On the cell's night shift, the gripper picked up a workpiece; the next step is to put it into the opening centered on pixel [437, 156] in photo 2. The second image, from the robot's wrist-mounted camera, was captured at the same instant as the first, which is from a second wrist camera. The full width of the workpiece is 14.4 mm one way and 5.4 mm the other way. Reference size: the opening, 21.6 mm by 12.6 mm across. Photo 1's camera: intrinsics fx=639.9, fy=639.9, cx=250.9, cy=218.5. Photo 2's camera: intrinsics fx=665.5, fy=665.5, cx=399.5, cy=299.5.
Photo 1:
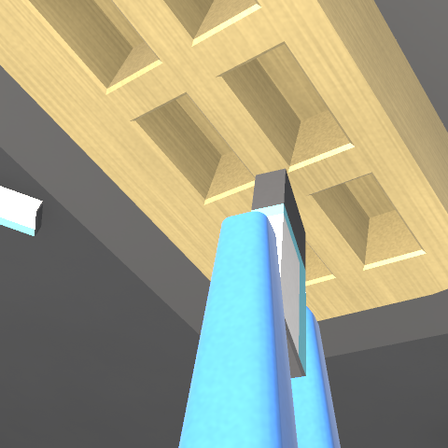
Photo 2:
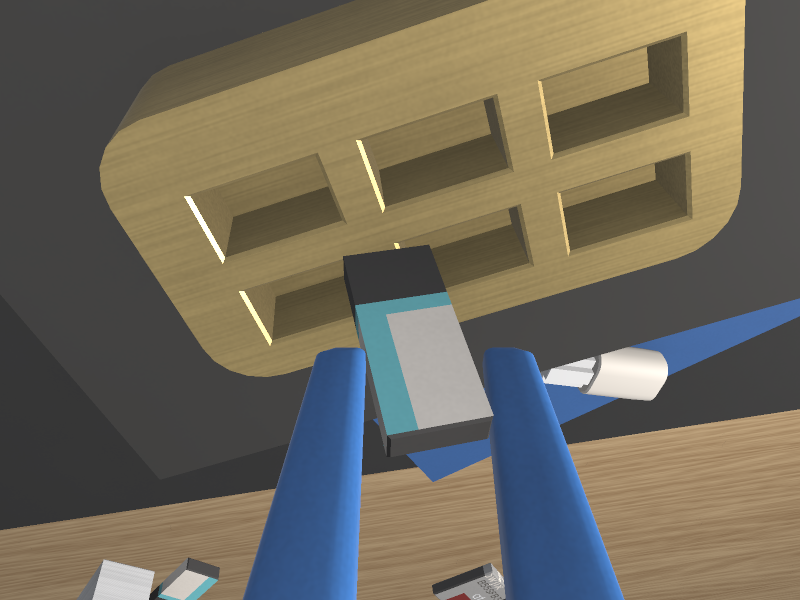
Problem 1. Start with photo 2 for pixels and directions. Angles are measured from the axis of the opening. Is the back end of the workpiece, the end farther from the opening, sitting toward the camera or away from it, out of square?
Away from it

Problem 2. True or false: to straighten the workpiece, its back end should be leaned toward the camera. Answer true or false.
true

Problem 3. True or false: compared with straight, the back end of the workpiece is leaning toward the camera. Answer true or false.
false

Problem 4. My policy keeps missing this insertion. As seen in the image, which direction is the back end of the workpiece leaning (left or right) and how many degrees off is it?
Right, 5 degrees

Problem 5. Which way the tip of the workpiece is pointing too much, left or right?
It points too much to the left.

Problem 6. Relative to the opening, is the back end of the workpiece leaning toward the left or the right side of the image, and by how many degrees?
Toward the right side, 5 degrees

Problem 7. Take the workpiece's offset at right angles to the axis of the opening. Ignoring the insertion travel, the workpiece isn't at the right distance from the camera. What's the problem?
It's too far from the camera.

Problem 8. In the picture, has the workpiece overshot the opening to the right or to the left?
It has overshot to the left.

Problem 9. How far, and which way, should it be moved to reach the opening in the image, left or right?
12.0 mm right

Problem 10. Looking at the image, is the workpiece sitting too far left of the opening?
Yes

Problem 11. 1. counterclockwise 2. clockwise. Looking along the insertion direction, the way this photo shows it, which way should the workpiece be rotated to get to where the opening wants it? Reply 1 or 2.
1

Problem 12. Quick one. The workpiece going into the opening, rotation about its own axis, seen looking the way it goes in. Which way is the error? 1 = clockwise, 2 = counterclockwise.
1
